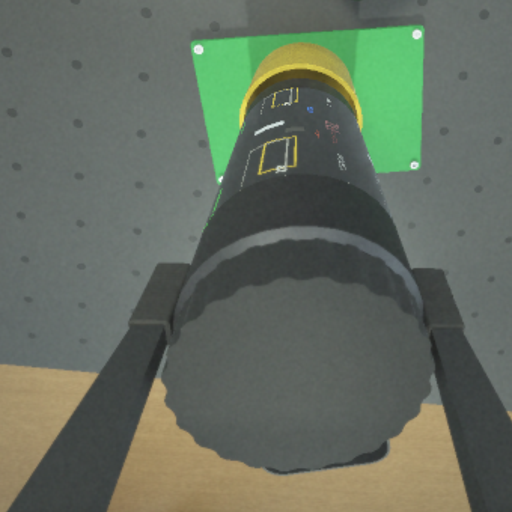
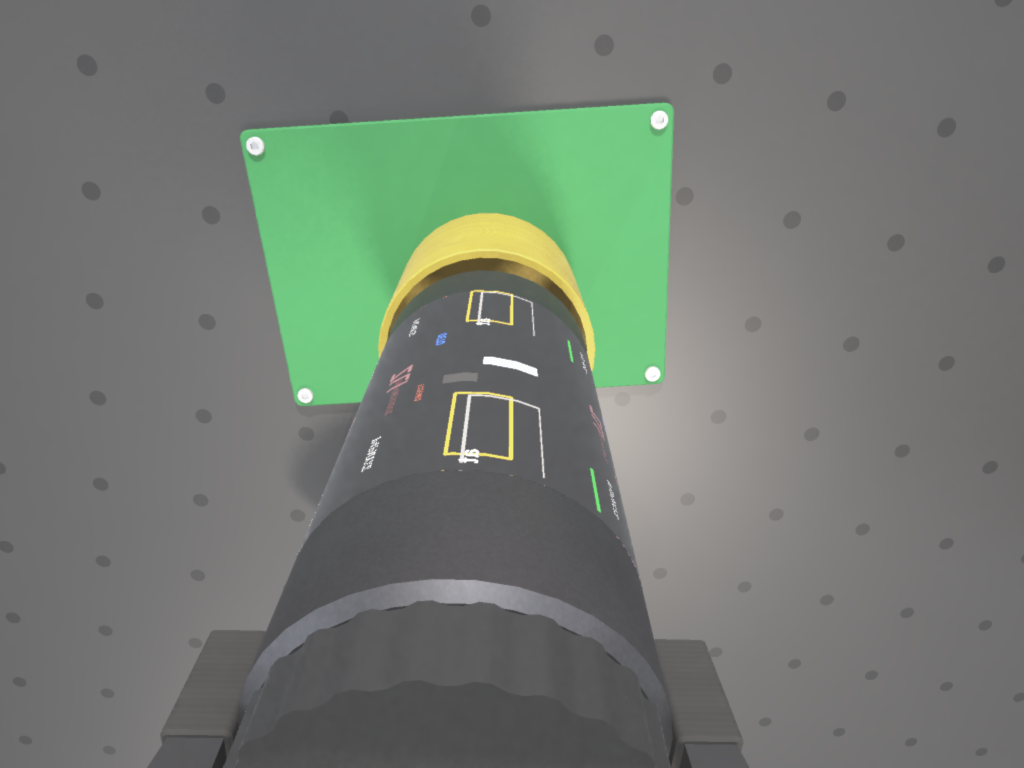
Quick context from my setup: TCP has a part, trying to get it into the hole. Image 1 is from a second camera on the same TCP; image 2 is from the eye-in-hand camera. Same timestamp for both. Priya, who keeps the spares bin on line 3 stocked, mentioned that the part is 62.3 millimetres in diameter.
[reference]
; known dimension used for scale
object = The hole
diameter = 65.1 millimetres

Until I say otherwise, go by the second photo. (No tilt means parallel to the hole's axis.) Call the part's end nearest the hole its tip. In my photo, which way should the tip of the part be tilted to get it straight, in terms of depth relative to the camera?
Away from the camera
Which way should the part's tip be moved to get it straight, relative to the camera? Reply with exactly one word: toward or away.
away
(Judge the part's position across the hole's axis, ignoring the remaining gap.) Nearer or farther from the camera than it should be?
nearer
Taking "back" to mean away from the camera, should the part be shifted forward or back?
back
